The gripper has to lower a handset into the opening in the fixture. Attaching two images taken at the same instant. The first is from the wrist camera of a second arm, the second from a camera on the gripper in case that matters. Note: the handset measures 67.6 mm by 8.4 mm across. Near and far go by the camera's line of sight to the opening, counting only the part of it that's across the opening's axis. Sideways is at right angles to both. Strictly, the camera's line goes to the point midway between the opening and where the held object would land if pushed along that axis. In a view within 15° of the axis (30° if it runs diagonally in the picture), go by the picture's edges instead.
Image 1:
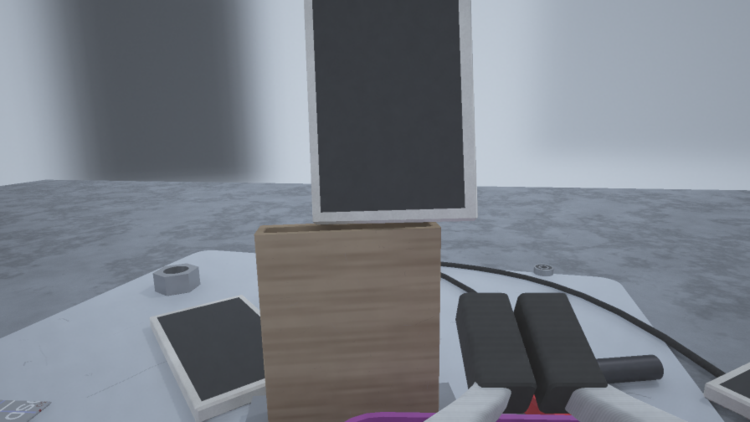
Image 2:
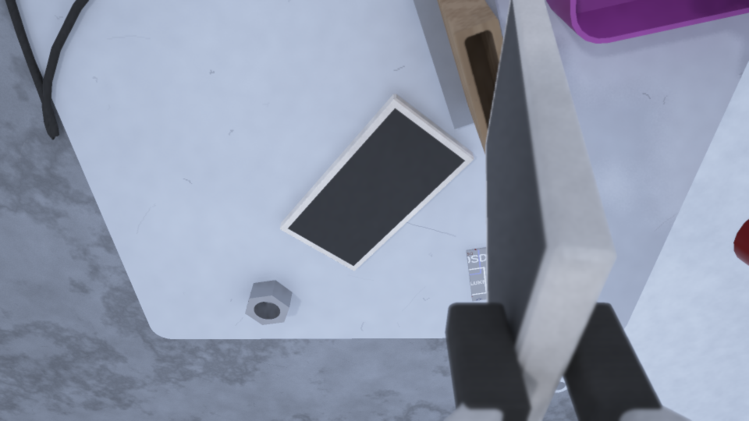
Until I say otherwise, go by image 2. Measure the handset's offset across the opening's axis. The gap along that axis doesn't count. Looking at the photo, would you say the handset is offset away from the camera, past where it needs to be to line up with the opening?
No

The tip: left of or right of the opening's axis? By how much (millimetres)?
10.7 mm right

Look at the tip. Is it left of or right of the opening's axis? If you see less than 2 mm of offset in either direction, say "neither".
right

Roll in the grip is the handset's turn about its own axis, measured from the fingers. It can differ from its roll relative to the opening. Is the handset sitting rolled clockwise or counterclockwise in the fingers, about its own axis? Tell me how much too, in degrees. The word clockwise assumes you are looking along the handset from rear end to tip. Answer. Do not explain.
0 degrees

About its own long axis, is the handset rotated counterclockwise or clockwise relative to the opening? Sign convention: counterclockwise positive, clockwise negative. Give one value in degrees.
-21

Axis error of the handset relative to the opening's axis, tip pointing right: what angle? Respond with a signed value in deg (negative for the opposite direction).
10

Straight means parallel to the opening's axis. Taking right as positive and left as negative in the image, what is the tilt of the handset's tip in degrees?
10°
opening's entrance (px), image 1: (348, 226)
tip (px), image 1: (392, 222)
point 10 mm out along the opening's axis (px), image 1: (348, 203)
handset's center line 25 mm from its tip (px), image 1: (390, 160)
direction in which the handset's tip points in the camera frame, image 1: [0.04, 1.00, 0.02]
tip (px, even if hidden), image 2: (508, 72)
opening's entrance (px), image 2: (498, 115)
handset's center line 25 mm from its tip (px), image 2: (511, 104)
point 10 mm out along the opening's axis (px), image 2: (503, 126)
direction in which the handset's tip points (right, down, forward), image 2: [0.16, -0.65, 0.74]
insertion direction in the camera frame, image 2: [0.00, -0.60, 0.80]
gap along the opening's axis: 2.8 mm
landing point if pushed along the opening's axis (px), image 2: (507, 69)
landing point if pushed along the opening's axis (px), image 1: (392, 229)

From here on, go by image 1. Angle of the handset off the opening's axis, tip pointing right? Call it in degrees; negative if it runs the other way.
1

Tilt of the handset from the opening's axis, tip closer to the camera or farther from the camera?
closer

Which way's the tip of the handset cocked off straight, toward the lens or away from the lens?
Toward
